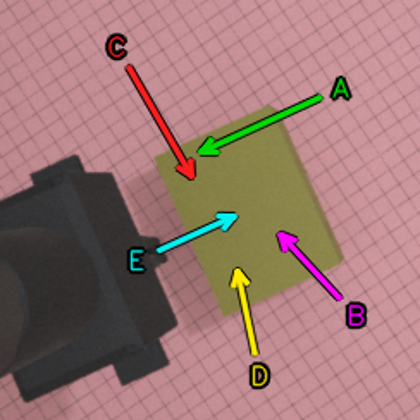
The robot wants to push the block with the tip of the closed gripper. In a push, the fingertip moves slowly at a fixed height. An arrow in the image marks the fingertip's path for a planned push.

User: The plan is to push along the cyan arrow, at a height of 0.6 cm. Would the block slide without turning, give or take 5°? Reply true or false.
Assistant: true

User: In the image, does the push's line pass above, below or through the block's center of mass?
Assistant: Through it

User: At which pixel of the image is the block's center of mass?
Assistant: [252, 209]

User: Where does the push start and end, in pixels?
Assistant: From [159, 250] to [233, 216]
